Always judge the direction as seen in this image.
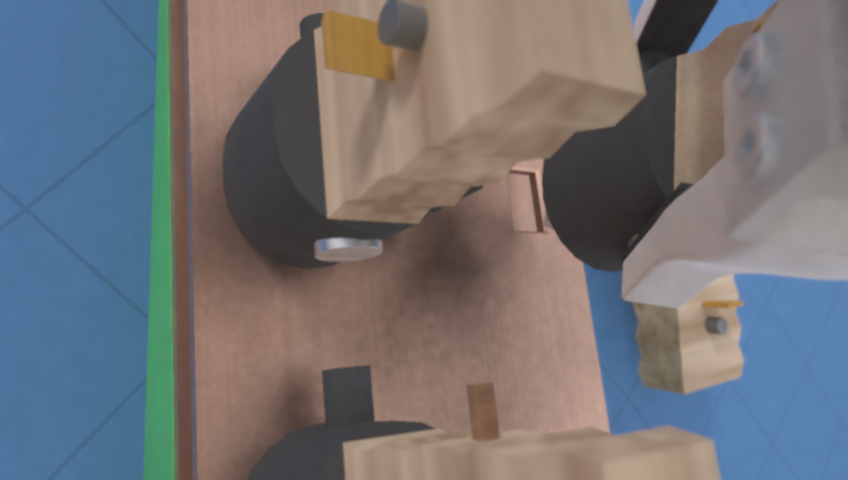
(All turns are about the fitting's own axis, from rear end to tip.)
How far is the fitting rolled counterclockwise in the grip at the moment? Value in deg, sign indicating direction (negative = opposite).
0
